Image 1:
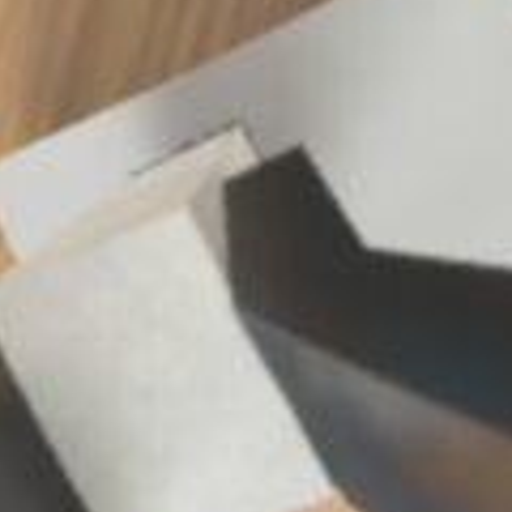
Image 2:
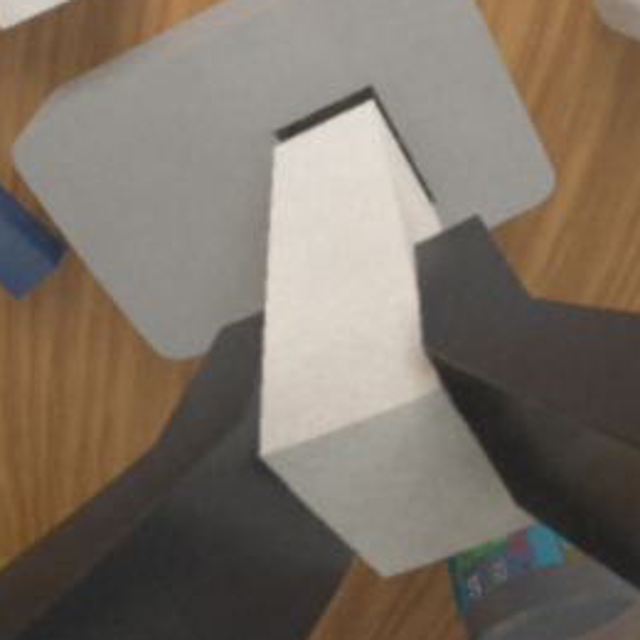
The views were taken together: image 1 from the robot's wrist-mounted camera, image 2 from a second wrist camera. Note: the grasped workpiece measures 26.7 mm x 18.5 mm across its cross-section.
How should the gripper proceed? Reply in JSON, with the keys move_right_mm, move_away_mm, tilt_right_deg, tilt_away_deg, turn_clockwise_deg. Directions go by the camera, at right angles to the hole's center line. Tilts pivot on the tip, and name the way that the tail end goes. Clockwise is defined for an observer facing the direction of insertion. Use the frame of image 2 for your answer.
{"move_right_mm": -0.1, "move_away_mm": 0.0, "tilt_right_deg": 0, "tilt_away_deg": 0, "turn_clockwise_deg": 0}
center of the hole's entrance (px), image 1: (225, 226)
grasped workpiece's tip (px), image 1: (222, 233)
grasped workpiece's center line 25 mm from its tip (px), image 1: (206, 273)
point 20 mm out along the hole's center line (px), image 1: (214, 255)
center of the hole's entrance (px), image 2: (356, 172)
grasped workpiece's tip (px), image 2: (359, 184)
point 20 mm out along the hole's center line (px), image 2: (365, 231)
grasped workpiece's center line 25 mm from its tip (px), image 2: (371, 265)
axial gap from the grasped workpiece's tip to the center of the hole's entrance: 5 mm
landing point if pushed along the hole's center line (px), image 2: (357, 171)
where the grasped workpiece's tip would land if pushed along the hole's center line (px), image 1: (225, 226)
